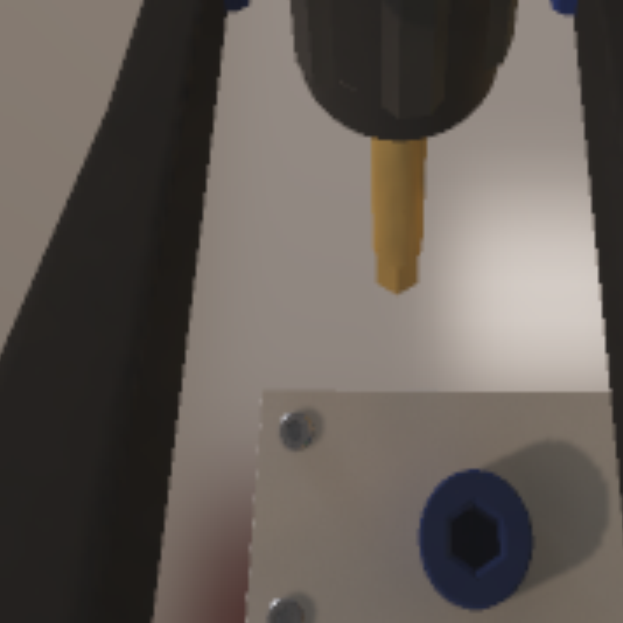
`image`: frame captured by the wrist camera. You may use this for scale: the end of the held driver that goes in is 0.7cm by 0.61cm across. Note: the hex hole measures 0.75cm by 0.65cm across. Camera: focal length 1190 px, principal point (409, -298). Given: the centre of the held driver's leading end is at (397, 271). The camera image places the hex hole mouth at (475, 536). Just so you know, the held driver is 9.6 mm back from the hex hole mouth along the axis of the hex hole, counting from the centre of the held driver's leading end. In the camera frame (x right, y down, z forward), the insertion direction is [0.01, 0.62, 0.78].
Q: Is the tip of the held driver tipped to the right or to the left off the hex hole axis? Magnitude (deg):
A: Left, 1 degree

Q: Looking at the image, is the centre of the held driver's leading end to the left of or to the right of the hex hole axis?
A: Left

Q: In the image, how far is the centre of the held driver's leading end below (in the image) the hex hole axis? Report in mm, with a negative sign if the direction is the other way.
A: -31.3

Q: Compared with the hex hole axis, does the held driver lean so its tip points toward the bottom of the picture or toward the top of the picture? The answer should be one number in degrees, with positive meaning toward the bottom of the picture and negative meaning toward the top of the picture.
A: 9

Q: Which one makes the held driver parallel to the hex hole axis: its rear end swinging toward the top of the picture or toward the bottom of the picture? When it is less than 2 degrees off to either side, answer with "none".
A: Down

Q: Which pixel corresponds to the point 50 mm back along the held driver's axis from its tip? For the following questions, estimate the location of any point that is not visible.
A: (399, 94)

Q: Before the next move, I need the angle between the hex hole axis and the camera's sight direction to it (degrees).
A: 4 degrees

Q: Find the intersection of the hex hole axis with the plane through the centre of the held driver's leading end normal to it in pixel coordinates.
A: (478, 531)

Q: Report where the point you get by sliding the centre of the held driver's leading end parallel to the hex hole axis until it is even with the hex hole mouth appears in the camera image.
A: (398, 287)

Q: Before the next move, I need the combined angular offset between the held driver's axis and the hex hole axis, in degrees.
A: 9 degrees
